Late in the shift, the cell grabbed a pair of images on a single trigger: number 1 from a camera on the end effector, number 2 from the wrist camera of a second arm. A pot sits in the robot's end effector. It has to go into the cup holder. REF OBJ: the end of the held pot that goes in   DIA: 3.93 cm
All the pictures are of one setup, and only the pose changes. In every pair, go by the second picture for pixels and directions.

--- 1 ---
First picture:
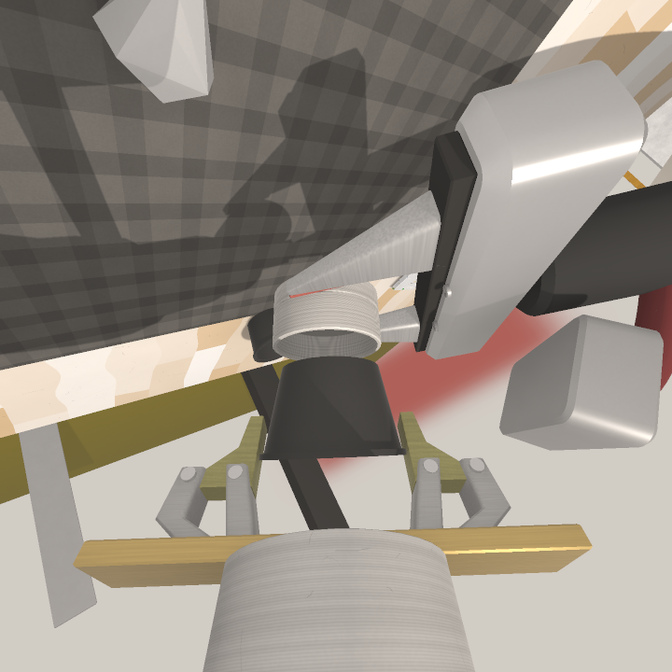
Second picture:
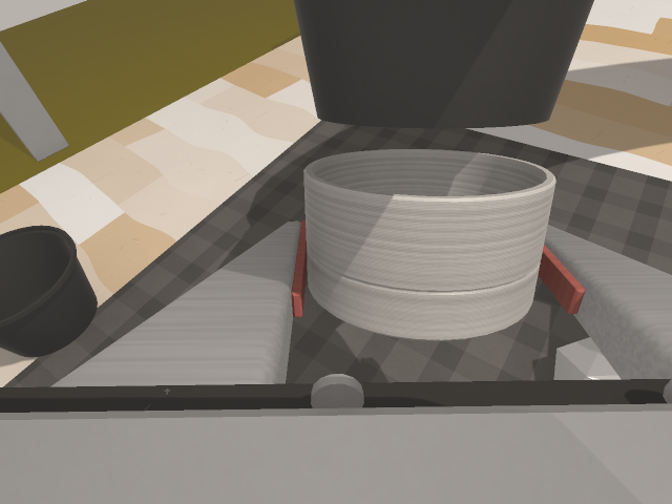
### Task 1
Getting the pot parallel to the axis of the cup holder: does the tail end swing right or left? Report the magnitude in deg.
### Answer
0°

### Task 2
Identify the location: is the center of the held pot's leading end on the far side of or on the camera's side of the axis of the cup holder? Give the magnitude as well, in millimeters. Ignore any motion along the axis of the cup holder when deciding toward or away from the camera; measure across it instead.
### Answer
camera's side, 1.2 mm
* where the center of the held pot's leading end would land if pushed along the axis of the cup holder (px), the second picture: (423,168)

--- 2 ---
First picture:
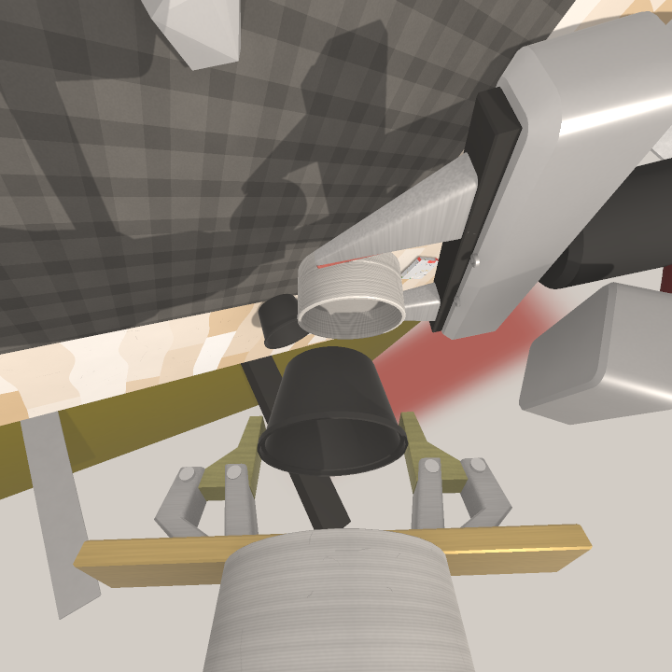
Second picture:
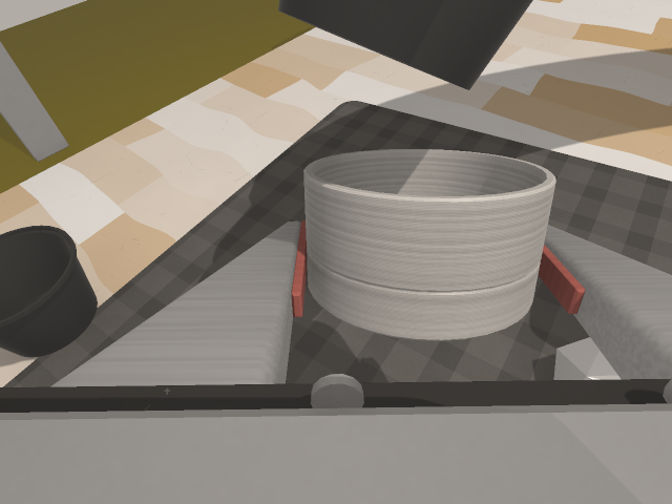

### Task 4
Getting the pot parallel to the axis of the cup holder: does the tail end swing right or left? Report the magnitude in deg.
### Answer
left, 21°

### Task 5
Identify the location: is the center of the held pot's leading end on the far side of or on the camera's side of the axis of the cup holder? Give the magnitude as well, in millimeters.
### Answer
far side, 9.7 mm
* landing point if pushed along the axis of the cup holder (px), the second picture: (372,157)
